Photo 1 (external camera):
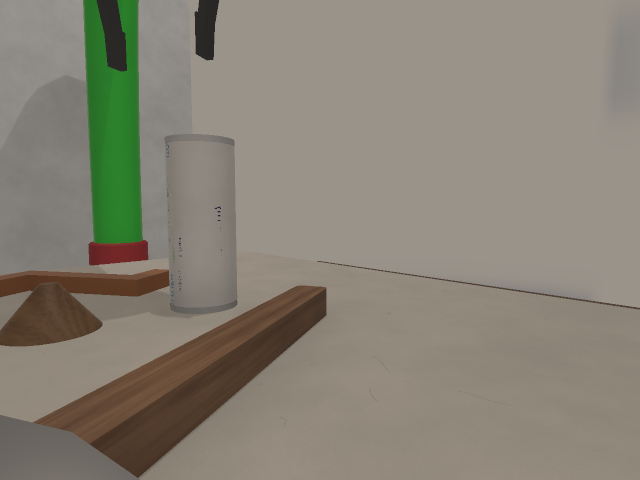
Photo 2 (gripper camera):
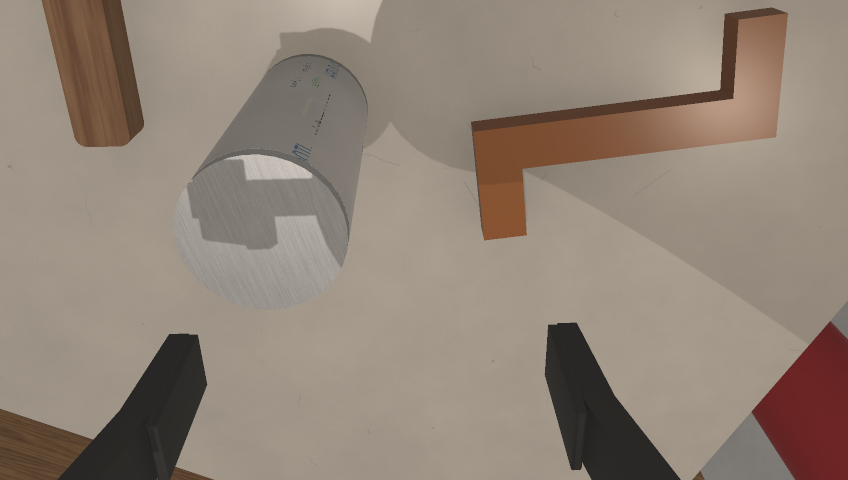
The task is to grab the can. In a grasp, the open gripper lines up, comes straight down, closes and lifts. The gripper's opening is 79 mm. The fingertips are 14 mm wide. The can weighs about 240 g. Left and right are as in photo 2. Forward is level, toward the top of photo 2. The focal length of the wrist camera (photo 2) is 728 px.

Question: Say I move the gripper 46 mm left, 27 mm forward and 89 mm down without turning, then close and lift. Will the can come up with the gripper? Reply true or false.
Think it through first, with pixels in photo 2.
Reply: Open fingertips: (118, 127) and (364, 121)
Their height above the table: 108 mm
Way in: clear.
The fingers overlap it by 26 mm from their tips.
They only catch its edge, so the first finger pushes it aside.
Answer: false
